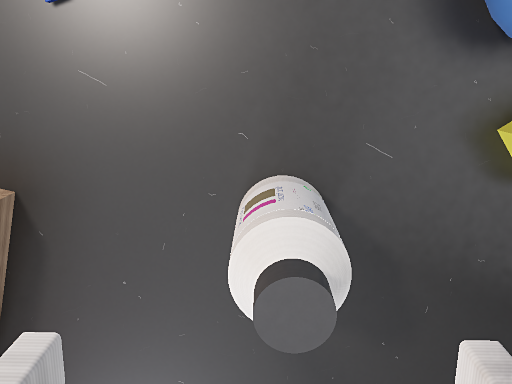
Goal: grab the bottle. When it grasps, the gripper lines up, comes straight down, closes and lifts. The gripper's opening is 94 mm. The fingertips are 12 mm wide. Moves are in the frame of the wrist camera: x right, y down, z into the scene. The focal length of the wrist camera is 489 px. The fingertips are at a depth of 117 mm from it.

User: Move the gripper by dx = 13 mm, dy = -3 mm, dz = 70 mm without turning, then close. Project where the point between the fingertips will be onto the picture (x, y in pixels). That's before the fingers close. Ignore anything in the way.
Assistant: (290, 291)

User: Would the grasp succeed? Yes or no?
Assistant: Yes
